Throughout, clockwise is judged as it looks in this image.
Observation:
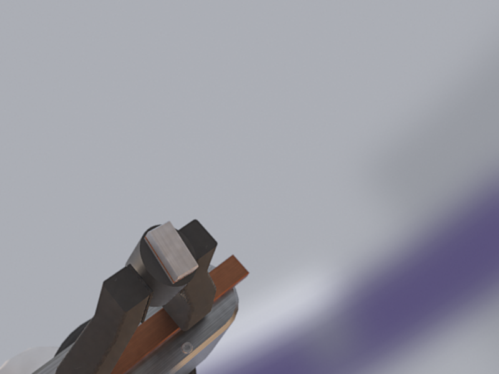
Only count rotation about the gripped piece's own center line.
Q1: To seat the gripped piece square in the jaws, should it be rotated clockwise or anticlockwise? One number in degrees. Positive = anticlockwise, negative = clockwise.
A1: +5.1

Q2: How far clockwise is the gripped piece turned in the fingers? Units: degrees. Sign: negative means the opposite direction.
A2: +5.1
